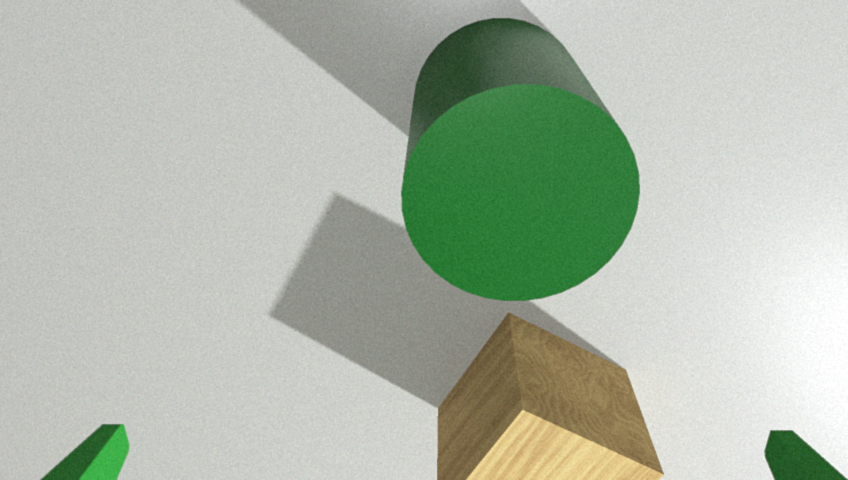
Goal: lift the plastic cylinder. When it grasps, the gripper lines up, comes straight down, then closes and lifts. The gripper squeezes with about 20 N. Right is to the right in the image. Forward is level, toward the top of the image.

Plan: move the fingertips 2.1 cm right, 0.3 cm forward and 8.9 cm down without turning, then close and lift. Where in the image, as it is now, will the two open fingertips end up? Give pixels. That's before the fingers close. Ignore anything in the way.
(332, 192) and (715, 192)

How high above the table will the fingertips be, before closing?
8.0 cm

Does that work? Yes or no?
Yes

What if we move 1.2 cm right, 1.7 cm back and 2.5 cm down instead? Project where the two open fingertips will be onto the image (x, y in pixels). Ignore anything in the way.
(250, 411) and (759, 416)

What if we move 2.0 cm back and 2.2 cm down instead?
(189, 431) and (699, 436)

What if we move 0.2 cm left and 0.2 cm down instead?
(119, 425) and (748, 431)
